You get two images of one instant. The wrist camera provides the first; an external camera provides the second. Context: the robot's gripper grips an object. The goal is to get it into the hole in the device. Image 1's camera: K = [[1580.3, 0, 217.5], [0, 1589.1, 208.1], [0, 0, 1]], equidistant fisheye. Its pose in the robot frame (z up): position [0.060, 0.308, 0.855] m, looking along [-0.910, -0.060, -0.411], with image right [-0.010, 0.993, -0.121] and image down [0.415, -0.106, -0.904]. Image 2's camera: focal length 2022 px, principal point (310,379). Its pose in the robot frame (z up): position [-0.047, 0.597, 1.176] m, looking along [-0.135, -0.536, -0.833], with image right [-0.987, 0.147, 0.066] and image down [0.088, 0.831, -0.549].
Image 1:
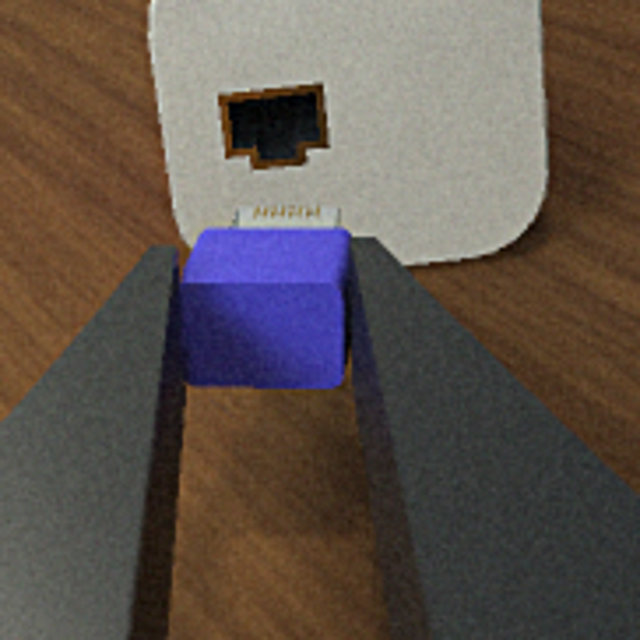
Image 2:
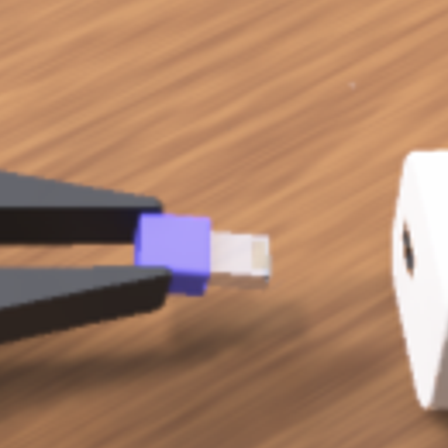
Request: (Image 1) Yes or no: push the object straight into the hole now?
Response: No. Swing the object's tail end 6° to the right and 8° further from the camera, pivoting on its tip. Roll it 4° anticlockwise, as seen from its tail end. Shift the object 1.0 mm to the left. Then slide it straight in.
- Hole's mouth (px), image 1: (274,120)
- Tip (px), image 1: (289,234)
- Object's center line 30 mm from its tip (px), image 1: (262,327)
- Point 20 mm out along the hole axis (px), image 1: (277,179)
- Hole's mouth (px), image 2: (408,248)
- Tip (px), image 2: (267,263)
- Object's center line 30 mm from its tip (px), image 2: (146,252)
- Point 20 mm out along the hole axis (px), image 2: (329,255)
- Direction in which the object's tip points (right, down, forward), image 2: [0.98, 0.08, 0.20]
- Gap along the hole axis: 35.7 mm
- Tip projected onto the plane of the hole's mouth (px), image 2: (409,252)
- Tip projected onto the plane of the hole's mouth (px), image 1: (281,121)
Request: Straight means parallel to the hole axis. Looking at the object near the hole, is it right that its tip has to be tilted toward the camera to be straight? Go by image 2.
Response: Yes
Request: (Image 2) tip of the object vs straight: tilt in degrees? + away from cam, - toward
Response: +3°
